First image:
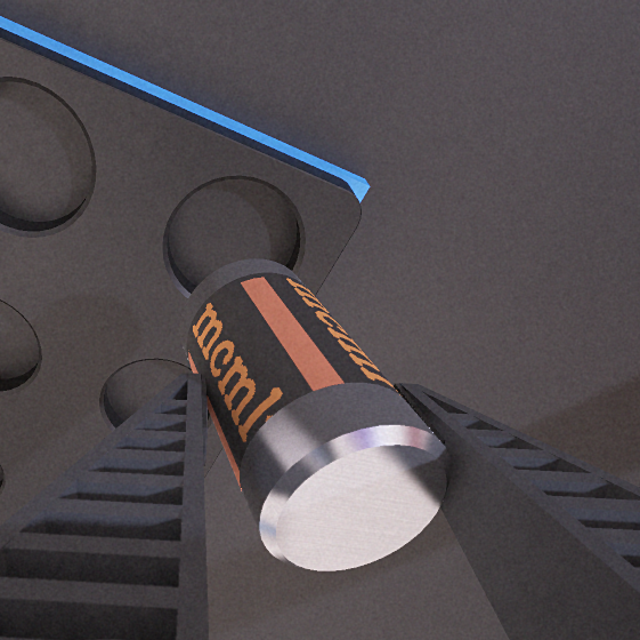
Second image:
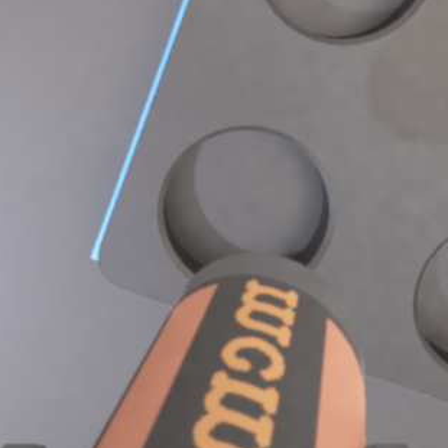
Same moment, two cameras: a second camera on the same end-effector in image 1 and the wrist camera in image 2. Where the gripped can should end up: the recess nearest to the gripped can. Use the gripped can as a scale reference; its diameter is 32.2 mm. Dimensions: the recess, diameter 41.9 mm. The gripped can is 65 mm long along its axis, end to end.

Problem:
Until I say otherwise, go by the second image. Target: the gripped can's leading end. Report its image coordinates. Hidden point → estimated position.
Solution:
x=265, y=339
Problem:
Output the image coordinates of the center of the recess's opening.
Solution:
x=246, y=213
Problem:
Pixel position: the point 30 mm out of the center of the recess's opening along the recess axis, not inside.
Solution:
x=256, y=268
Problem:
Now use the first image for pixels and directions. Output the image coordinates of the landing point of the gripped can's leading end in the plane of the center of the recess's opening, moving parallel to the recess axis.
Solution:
x=234, y=239
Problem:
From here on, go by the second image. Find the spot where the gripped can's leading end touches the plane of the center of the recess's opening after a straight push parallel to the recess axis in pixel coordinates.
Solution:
x=245, y=225
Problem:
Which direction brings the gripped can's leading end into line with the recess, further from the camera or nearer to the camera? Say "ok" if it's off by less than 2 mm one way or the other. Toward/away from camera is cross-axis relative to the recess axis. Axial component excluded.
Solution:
Nearer
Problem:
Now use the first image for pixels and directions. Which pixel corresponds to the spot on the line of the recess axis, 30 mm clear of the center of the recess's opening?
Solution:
x=237, y=292
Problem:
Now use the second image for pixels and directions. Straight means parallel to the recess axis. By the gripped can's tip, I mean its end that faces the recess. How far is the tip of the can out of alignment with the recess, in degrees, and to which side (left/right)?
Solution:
14 degrees, right
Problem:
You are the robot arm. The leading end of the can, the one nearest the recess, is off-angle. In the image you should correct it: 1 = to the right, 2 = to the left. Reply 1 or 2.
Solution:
2
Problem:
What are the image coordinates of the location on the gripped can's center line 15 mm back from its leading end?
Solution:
x=250, y=398
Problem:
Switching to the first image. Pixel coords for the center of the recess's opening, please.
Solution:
x=233, y=249
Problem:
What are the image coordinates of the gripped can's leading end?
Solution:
x=242, y=318
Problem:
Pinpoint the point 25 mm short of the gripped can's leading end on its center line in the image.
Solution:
x=276, y=374
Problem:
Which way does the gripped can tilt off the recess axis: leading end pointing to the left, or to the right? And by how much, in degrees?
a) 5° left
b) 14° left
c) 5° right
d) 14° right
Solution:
b
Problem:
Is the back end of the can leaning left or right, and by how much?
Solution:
Right, 14°
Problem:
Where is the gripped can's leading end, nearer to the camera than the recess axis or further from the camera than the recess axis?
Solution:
Nearer
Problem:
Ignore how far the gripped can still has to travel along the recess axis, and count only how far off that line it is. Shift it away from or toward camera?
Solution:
Away
